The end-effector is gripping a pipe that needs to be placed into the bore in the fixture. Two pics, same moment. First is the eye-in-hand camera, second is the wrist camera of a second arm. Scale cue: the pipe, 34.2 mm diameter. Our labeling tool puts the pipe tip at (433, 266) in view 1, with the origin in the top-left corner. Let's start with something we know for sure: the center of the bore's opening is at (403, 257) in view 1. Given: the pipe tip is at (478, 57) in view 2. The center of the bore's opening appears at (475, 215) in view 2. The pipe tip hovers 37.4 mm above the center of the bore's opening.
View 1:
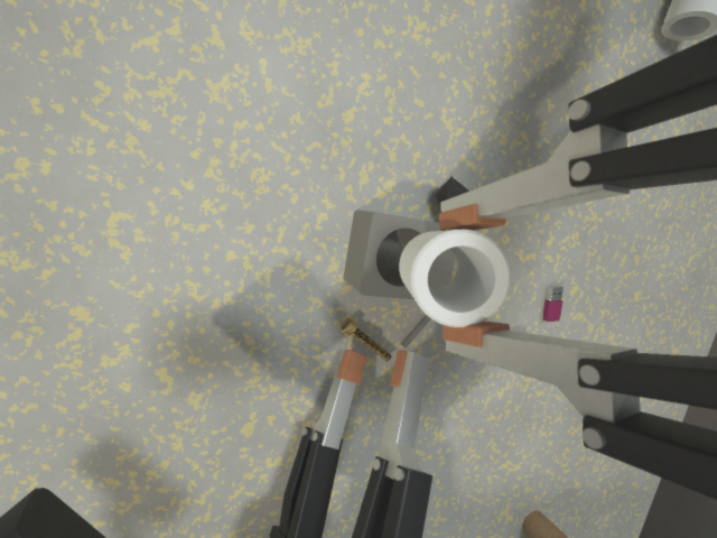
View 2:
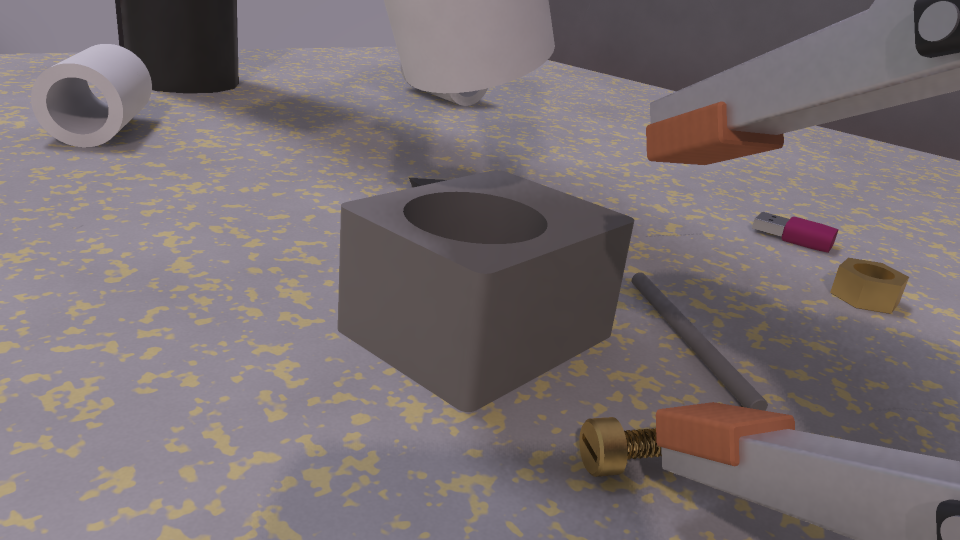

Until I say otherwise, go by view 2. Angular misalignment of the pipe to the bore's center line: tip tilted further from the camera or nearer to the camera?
Further

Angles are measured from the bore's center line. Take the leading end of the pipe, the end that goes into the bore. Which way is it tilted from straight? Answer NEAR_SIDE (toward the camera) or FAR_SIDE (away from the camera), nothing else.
FAR_SIDE

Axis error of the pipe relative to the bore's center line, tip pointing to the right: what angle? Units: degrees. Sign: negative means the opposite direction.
16.7

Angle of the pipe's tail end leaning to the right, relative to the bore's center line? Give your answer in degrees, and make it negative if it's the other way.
-16.7

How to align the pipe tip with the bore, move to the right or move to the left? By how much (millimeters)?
3.2 mm right

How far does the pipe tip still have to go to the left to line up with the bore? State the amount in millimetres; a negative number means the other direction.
-3.2

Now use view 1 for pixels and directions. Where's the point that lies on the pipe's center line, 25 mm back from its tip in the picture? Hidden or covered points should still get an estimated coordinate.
(444, 271)

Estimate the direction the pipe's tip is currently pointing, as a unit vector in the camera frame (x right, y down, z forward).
[0.04, -0.09, 0.99]

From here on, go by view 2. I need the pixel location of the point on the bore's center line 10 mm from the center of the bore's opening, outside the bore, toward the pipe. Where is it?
(480, 176)

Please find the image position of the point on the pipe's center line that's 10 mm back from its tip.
(469, 13)

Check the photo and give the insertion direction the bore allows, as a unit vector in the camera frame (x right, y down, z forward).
[-0.10, 0.91, 0.41]

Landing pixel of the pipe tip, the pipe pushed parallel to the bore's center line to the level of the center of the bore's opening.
(462, 214)

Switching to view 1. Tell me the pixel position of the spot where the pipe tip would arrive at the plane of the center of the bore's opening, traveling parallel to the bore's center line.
(401, 253)
